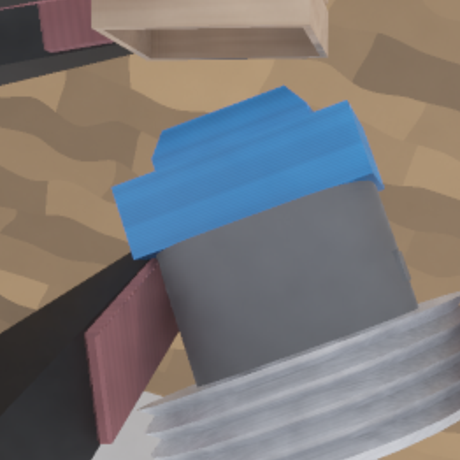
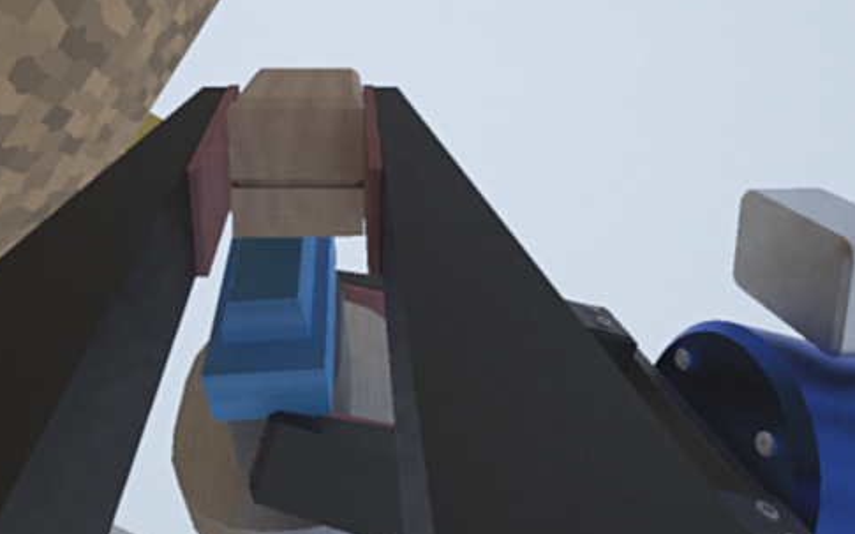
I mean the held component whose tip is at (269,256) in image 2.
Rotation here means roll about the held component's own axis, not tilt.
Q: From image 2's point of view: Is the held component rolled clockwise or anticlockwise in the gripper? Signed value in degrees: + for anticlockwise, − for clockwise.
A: -7
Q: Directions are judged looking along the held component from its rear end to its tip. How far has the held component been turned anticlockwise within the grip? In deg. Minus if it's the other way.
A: 7
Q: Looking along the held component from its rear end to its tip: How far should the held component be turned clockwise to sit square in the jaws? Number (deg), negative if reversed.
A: 7
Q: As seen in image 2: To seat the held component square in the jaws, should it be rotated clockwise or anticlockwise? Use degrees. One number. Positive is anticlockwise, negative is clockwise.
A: 7
